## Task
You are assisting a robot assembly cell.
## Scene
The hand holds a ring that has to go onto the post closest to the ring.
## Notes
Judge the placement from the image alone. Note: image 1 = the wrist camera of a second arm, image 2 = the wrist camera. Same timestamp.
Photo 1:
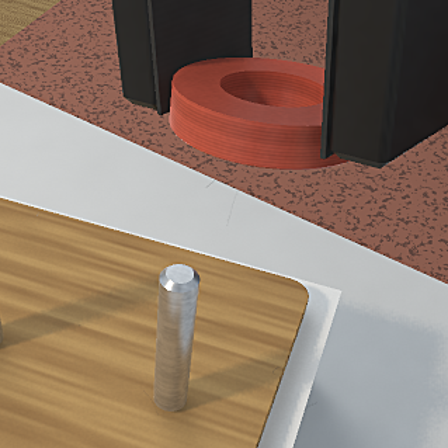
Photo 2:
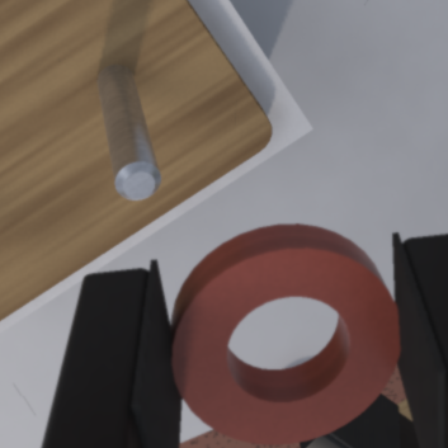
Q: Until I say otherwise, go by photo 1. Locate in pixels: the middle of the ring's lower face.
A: (267, 129)

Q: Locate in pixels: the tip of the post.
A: (179, 273)

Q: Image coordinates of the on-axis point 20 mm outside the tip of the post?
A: (185, 197)

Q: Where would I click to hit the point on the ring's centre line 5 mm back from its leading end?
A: (272, 98)

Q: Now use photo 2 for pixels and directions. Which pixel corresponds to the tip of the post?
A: (139, 185)

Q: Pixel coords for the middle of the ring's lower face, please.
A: (280, 320)

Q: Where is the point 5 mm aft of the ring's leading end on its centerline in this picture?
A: (287, 343)

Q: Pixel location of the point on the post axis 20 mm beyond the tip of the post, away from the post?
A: (154, 254)

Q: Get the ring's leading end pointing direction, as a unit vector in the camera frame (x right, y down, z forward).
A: [-0.13, -0.29, 0.95]

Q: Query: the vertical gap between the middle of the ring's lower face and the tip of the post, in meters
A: 0.0417 m

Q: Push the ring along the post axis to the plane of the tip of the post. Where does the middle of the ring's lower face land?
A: (217, 162)

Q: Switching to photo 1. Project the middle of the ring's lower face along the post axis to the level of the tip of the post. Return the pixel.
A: (236, 309)

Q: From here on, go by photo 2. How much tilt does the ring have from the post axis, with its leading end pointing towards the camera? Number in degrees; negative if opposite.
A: -9.8

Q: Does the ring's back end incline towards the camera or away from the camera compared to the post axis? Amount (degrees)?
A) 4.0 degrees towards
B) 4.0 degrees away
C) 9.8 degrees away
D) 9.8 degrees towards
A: D

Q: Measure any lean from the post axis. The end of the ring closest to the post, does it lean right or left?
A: It leans right.

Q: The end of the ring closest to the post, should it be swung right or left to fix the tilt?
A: It should be swung left.

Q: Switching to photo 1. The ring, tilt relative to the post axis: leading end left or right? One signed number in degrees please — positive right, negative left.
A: -0.6
